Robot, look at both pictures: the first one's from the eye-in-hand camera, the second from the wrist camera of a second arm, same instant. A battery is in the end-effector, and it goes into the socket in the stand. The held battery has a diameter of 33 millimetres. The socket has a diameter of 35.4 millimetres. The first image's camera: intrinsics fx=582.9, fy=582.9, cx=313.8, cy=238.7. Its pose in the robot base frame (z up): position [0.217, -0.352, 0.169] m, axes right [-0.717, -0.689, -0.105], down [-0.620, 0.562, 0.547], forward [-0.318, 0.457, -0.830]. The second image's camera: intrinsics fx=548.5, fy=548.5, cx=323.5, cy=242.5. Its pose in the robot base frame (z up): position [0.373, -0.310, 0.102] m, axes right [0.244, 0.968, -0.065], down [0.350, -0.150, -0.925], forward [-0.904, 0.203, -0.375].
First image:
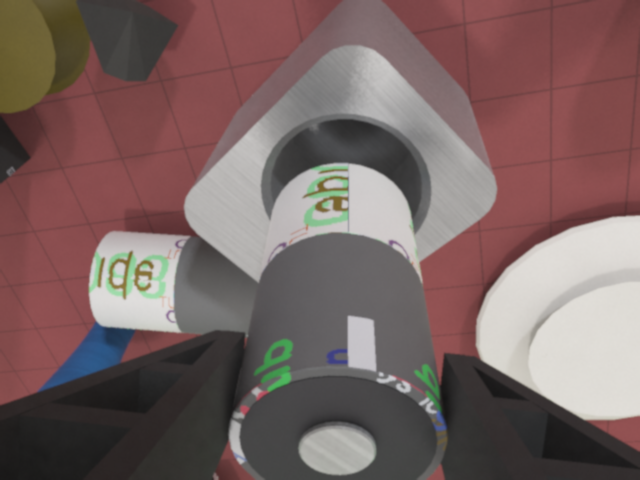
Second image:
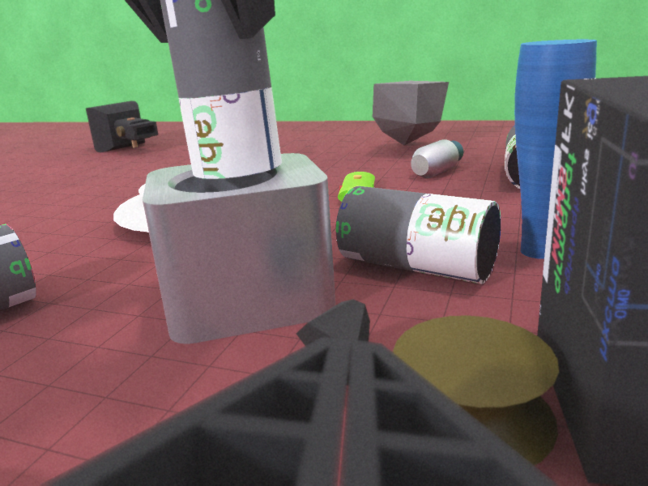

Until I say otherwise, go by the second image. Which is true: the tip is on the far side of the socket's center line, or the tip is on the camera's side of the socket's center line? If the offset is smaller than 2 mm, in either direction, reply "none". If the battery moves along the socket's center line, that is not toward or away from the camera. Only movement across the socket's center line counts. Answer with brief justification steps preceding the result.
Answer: The second image: tip at (237, 168), socket at (223, 176)
The first image: tip at (340, 225), socket at (344, 194)
Let g be the gap along the axis, d the offset away from the second image's camera, and s the offset to the right in the second image
s ≈ 5.7 mm
In the second image it looks 2.3 mm out along the axis: 0.97 g + 0.25 d = 2.3
In the first image it looks 0.0 mm across the axis (right is positive): 0.74 d - 0.68 s = 0.0
Solving: g = 1.0 mm, d = 5.2 mm
Final answer: Far side
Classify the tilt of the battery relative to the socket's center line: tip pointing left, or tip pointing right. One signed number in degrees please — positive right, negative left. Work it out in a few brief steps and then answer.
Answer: Tip at (237, 168)
50 mm back along its center line: (214, 25)
If it were straight, that would be at (219, 25)
The difference has a component of 4.8 px left
At about 2.96 px/mm, that's 4.8 / 2.96 = 1.6 mm
Its tail end leans asin(1.6 / 50) = 2° that way, so its tip points right
Final answer: 2
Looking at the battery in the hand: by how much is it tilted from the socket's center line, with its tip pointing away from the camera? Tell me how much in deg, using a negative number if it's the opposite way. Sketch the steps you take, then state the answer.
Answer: If it were straight, the battery would be seen about 76° from end-on
It's seen about 79° from end-on
Its tail end leans 79 - 76 = 3° away from the camera, so its tip points towards the camera
Final answer: -3
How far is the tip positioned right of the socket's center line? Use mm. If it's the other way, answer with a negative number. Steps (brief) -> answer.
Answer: Tip at (237, 168), socket at (223, 176)
Gap along the axis ≈ 1.0 mm
Pushed straight in, it lands at (238, 171)
Its miss has a component of 15.6 px right
Scale that way ≈ 2.74 px/mm
Offset = 15.6 / 2.74 = 5.7 mm
Final answer: 5.7
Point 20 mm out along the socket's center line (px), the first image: (338, 242)
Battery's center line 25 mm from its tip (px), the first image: (339, 292)
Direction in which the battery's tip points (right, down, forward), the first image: [0.05, -0.56, 0.83]
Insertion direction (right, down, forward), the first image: [0.10, -0.55, 0.83]
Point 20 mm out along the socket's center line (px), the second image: (215, 121)
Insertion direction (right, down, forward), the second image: [0.07, 0.92, 0.38]
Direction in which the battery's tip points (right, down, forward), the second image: [0.11, 0.94, 0.33]
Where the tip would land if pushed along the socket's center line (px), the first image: (341, 222)
